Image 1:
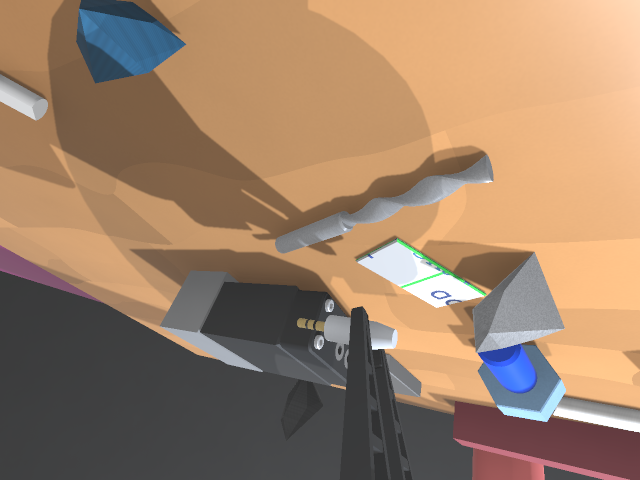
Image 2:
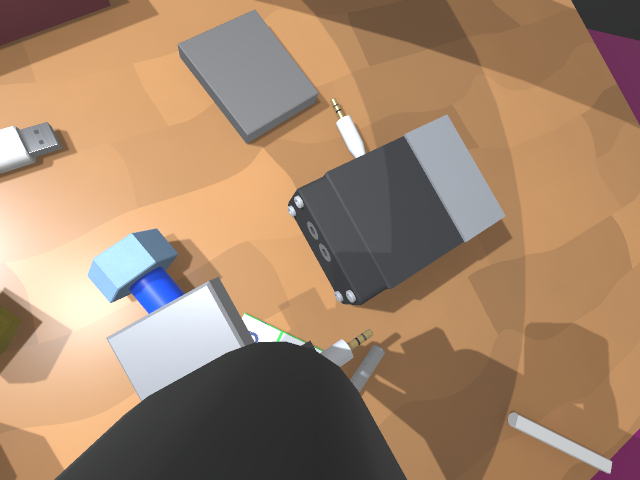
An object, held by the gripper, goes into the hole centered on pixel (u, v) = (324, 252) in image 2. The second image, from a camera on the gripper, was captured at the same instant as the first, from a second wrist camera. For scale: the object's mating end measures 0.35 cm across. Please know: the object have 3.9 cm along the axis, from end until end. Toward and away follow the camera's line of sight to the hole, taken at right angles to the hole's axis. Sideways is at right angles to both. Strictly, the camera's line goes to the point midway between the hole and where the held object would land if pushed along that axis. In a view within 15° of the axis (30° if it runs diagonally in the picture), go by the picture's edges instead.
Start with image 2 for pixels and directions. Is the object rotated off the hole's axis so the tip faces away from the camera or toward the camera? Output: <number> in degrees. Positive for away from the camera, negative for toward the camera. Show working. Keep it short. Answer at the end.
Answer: Tip at [371, 331]
20 mm back along its center line: [335, 356]
If it were straight, that would be at [335, 356]
The difference has a component of 0.4 px toward the camera
At about 0.53 px/mm, that's 0.4 / 0.53 = 0.8 mm
Its rear end leans asin(0.8 / 20) = 2° that way, so its tip points away from the camera
Answer: 2
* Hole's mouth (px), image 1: [339, 350]
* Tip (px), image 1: [298, 322]
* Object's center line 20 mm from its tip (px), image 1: [344, 330]
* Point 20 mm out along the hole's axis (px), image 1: [379, 356]
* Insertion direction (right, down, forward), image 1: [-0.87, 0.03, 0.50]
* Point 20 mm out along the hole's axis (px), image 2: [288, 273]
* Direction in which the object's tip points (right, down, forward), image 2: [0.83, -0.43, 0.36]
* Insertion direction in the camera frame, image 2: [0.84, -0.45, 0.32]
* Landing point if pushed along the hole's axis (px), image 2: [371, 331]
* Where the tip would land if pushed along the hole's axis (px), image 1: [298, 322]
